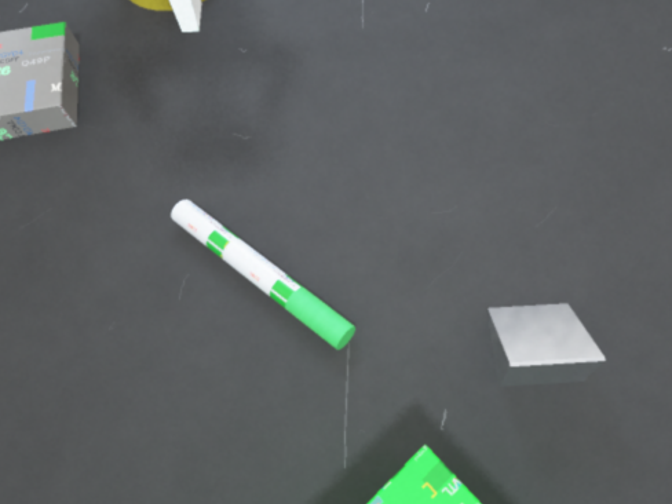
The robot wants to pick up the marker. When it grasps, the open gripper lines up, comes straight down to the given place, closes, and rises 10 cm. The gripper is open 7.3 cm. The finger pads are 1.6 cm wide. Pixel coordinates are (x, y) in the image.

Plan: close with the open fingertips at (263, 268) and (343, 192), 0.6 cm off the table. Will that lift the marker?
No
